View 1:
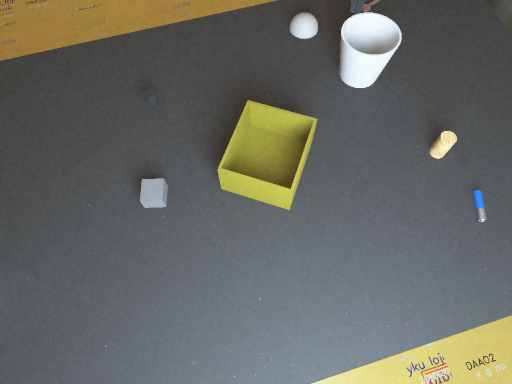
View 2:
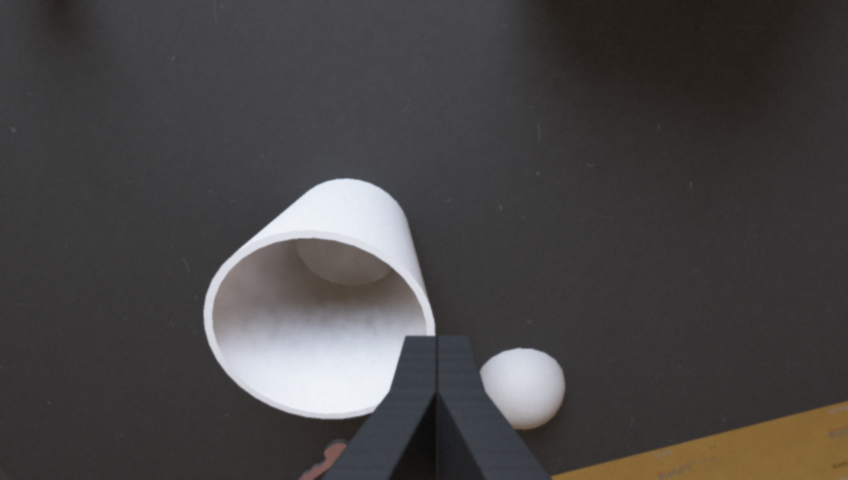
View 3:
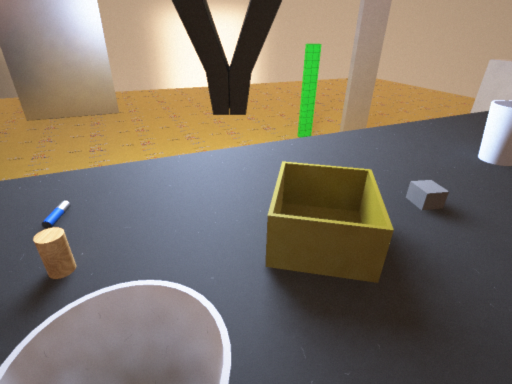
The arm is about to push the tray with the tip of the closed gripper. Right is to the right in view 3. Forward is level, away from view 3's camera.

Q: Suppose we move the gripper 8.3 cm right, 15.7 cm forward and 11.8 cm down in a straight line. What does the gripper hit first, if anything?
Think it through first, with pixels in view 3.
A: Path of the gripper's tip: (230, 108) to (322, 186)
Height above the table: 16.9 cm to 5.1 cm
Nothing is in the way.
Answer: Nothing
